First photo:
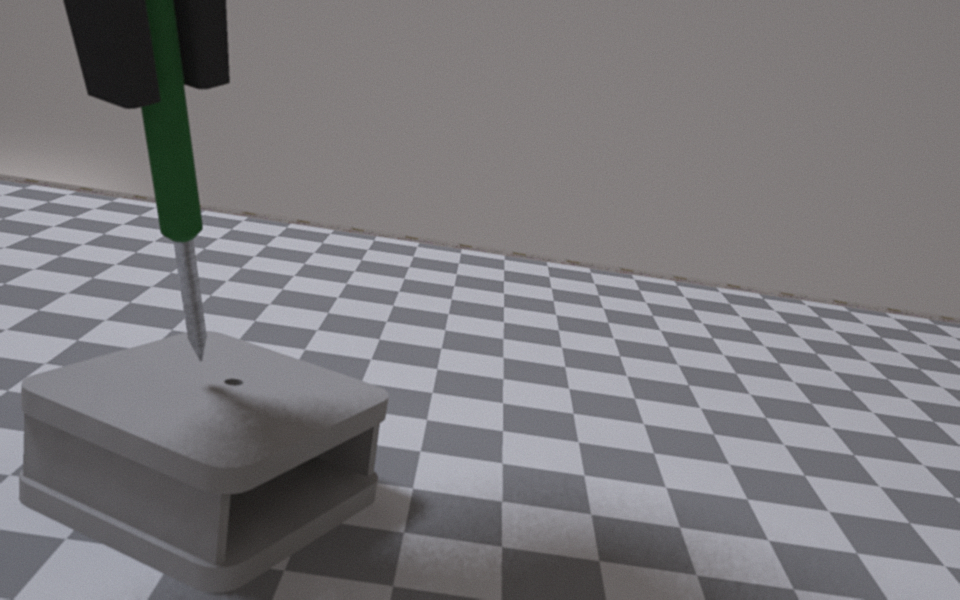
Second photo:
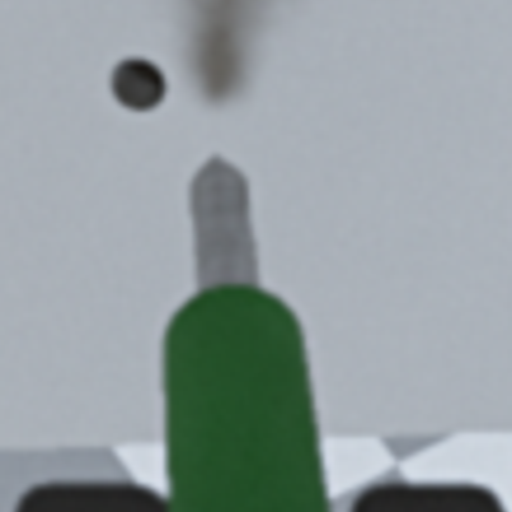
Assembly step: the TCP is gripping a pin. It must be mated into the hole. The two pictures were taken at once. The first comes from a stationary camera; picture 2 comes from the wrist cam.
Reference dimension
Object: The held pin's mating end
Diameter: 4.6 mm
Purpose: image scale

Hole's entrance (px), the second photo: (138, 84)
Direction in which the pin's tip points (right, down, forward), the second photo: [0.00, -0.34, 0.94]

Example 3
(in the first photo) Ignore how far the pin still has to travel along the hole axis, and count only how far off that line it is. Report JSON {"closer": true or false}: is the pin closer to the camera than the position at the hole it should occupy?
{"closer": true}

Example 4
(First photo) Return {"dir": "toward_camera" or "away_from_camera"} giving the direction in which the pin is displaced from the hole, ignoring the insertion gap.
{"dir": "toward_camera"}

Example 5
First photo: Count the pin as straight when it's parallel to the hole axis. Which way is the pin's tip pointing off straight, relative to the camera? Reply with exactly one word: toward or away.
away
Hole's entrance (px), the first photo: (233, 382)
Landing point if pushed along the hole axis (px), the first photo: (199, 384)
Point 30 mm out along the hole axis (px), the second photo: (30, 231)

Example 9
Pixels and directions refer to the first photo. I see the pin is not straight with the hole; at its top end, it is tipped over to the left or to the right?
It is tipped to the left.

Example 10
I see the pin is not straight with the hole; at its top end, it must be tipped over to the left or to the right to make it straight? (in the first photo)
It must be tipped to the right.
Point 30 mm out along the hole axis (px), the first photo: (243, 269)
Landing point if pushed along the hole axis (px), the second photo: (233, 129)
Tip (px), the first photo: (200, 360)
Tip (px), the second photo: (216, 158)

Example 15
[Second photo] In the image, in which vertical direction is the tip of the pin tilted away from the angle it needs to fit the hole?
Down

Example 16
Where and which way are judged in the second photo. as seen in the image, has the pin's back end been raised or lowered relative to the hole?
it's been raised.

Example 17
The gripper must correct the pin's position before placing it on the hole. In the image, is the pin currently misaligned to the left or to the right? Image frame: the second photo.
To the right

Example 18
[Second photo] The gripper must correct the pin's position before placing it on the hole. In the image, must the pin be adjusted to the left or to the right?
To the left

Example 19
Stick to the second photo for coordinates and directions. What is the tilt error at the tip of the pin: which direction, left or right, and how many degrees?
Left, 15°
